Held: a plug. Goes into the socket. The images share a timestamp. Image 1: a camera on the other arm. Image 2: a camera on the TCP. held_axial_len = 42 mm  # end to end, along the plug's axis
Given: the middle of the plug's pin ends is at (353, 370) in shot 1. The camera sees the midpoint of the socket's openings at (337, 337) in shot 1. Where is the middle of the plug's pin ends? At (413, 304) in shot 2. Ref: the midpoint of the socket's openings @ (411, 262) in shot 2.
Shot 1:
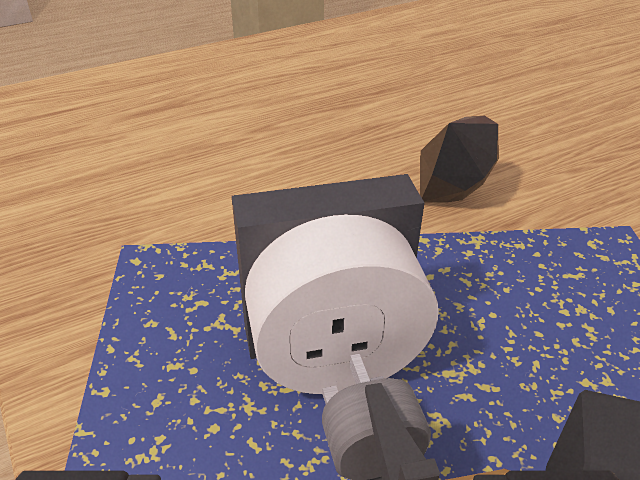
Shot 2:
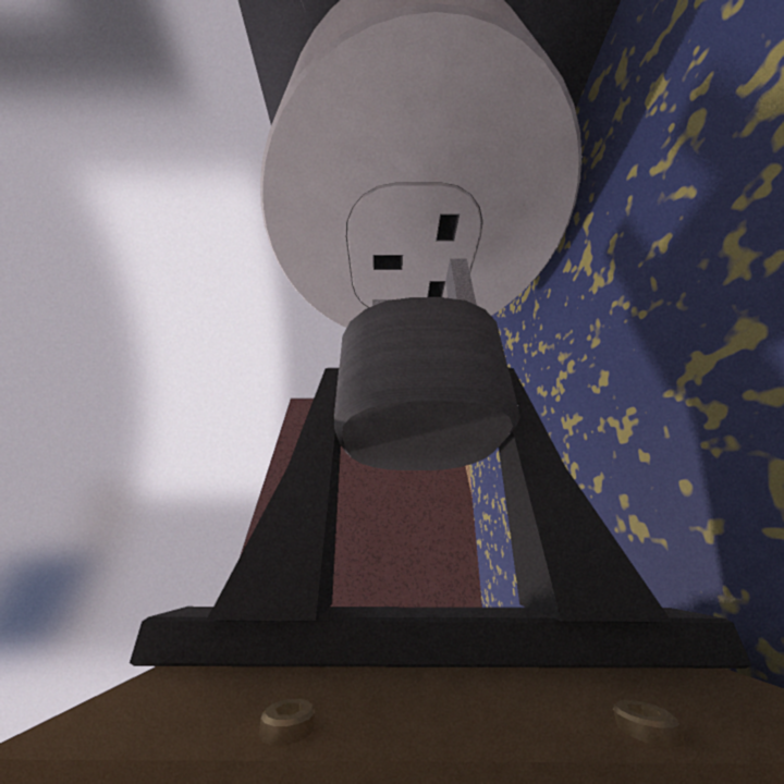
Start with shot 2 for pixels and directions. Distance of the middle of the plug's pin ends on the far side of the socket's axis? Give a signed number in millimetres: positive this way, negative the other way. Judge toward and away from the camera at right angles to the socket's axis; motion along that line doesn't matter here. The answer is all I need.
-2.2

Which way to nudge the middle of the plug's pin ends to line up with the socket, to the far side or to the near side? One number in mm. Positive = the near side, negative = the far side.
-2.2

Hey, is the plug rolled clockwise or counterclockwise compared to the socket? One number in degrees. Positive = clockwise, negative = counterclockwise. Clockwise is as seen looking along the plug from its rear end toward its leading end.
0.0

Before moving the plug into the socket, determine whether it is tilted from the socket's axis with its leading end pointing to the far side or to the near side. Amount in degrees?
far side, 1.8 degrees

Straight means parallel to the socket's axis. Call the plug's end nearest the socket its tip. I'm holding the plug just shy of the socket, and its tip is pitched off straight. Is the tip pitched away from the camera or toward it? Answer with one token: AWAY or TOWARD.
AWAY

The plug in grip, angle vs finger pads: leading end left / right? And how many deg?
right, 0.1 degrees

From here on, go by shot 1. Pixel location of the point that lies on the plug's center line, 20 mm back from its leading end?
(367, 408)

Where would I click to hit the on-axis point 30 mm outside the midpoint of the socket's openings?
(354, 389)

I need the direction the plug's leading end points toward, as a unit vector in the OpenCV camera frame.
[-0.25, -0.63, 0.74]

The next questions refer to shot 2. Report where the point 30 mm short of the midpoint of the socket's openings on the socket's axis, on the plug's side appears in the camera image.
(415, 335)

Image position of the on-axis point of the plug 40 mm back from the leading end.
(421, 434)

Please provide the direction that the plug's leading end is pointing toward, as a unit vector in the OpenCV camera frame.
[0.00, -0.87, 0.49]

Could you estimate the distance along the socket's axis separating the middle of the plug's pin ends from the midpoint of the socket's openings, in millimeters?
20.6 mm

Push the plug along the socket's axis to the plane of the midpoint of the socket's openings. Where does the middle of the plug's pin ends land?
(410, 256)

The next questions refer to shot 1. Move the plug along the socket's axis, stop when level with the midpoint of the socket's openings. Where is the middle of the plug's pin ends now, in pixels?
(342, 335)
